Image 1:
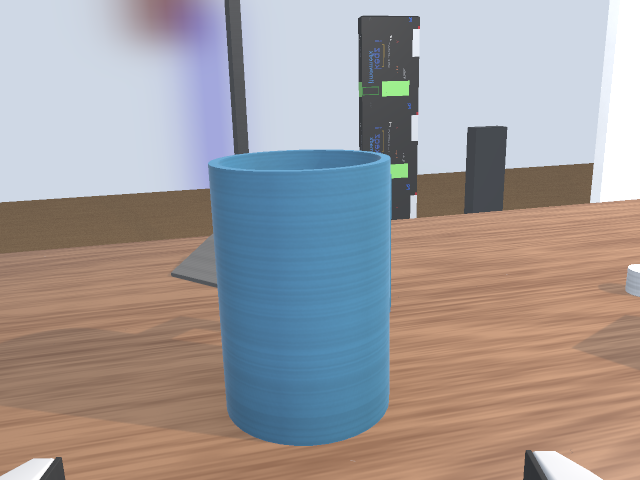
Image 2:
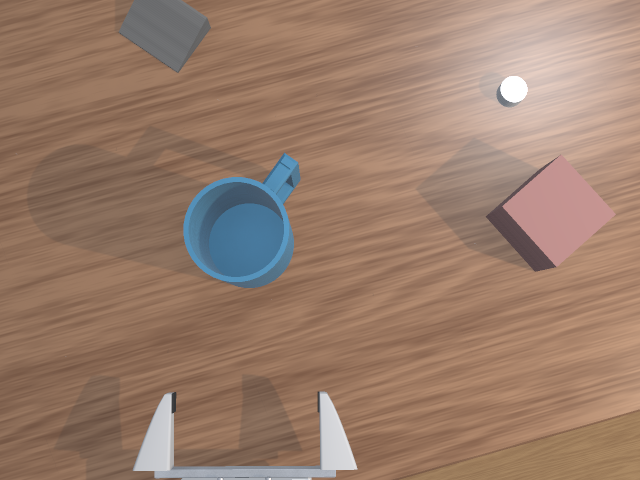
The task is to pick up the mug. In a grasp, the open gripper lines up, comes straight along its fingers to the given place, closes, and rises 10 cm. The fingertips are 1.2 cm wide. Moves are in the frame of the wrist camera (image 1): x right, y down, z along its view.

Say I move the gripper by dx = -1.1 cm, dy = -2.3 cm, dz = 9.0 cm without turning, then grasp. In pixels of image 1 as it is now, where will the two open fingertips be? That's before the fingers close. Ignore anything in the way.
[140, 322] and [409, 317]

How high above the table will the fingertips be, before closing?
4.6 cm

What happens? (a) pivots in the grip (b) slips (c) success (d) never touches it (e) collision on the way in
b
